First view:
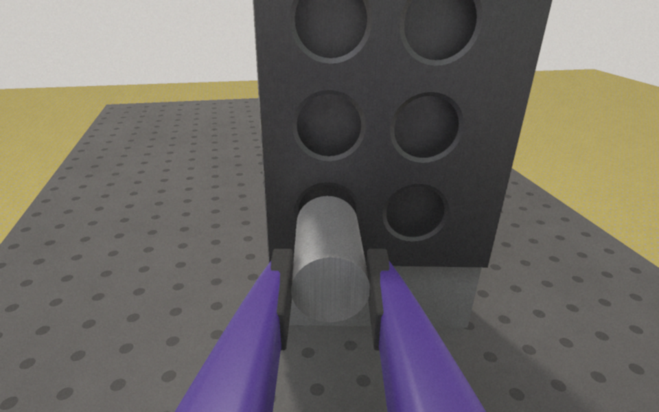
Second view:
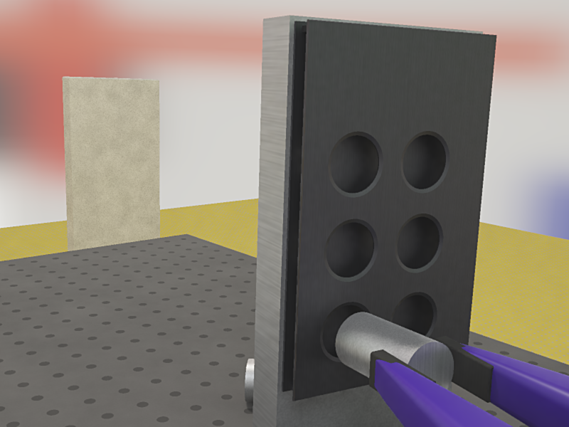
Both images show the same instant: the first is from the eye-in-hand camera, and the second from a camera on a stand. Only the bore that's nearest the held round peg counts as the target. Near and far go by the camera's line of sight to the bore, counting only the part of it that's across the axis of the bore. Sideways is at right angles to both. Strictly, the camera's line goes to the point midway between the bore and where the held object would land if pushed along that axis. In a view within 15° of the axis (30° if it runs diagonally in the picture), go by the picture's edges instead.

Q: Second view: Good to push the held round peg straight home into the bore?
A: No. Tilt the held round peg's tail end 4° toward the bottom of the picture, pivoting on its tip. Then slide it straight in.
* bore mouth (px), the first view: (327, 212)
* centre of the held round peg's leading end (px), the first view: (327, 223)
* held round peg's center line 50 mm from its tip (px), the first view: (330, 284)
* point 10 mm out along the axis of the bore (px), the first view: (327, 222)
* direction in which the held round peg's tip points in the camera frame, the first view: [-0.03, -0.42, 0.90]
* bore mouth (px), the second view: (347, 332)
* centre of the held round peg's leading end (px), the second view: (358, 339)
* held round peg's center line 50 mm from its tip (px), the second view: (423, 370)
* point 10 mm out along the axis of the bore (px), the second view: (357, 338)
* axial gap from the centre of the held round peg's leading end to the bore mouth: 11 mm
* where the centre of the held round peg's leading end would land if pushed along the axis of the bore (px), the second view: (347, 332)
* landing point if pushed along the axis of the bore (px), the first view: (327, 212)
